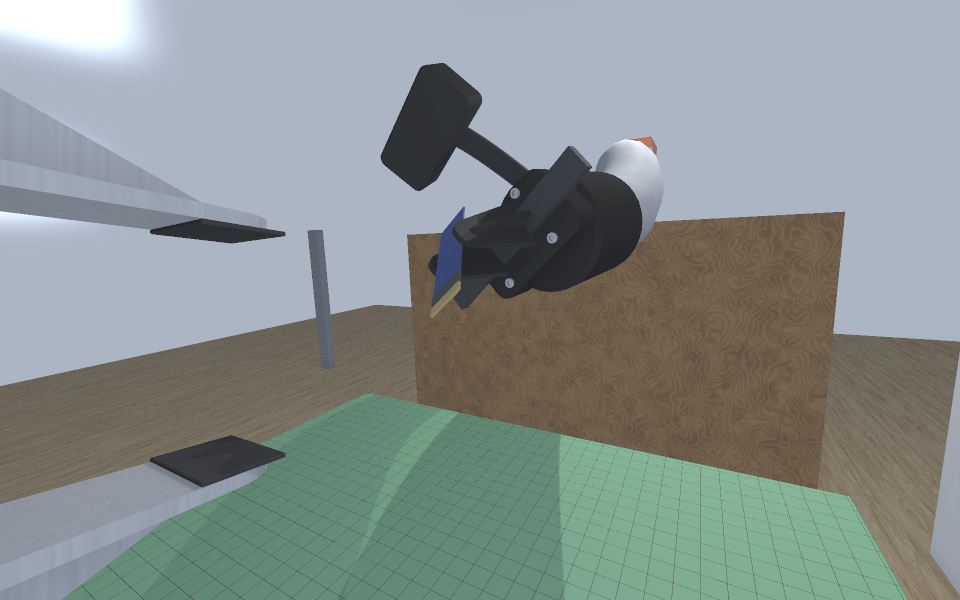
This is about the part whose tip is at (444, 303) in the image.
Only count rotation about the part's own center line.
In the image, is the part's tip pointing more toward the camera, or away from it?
Toward
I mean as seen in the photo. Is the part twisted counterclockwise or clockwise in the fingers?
Clockwise
